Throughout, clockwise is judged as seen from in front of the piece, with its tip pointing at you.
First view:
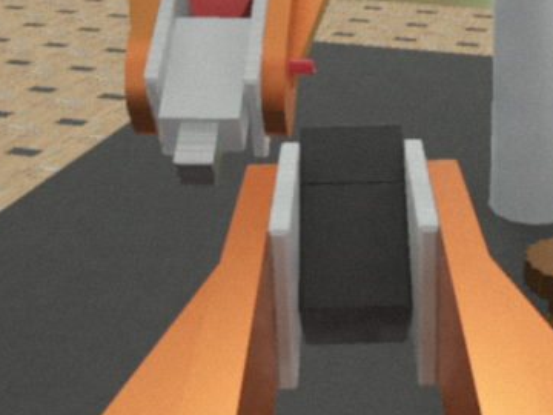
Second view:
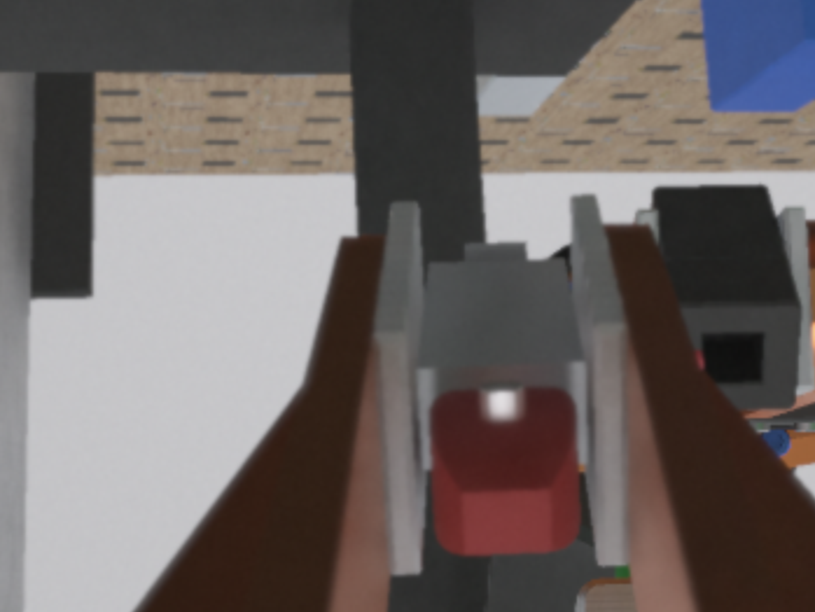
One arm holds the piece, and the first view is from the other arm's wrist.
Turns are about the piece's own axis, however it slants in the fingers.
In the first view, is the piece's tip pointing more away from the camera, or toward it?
Toward

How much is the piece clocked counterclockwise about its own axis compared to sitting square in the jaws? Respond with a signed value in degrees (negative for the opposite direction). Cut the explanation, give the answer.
0
